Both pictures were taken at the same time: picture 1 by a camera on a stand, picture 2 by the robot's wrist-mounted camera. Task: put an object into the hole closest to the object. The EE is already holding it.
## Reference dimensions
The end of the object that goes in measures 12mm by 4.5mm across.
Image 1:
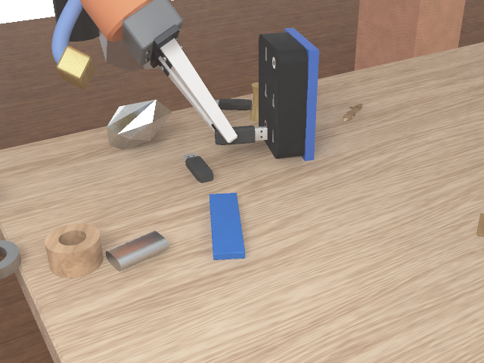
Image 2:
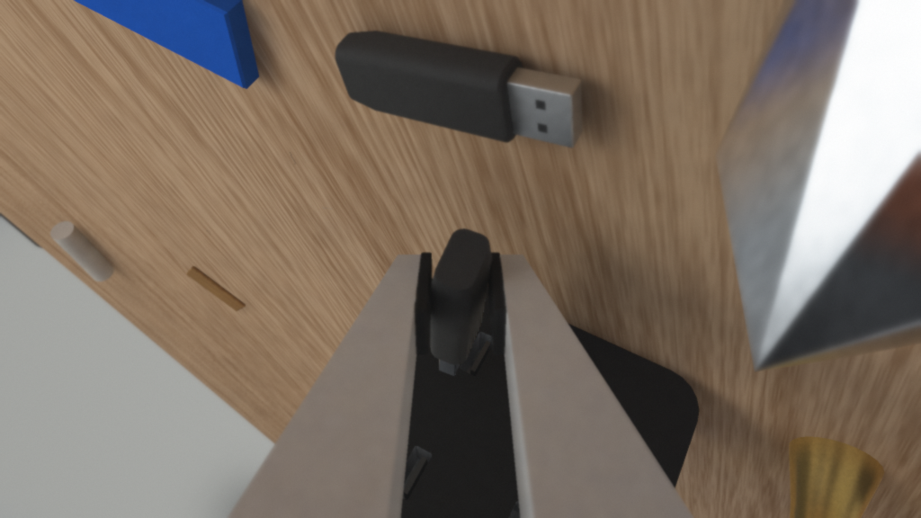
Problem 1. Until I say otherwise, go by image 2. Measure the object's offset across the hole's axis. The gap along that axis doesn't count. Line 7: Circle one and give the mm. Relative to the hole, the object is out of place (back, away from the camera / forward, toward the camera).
Forward, toward the camera, 3 mm
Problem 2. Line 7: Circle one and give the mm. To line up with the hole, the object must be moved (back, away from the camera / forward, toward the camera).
Back, away from the camera, 3 mm
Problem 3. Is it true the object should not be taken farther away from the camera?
No
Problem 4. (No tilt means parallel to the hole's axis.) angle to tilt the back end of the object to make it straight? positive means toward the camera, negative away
-2°
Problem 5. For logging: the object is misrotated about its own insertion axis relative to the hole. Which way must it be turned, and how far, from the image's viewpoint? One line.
clockwise 7 degrees
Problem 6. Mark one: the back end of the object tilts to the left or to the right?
right
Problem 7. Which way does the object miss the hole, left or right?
left
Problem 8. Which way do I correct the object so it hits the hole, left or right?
right
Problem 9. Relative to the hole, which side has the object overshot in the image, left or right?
Left
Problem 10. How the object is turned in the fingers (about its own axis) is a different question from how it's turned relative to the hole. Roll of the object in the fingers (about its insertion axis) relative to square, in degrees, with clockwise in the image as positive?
21°
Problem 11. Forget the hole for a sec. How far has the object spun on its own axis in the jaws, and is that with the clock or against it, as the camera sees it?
21 degrees with the clock
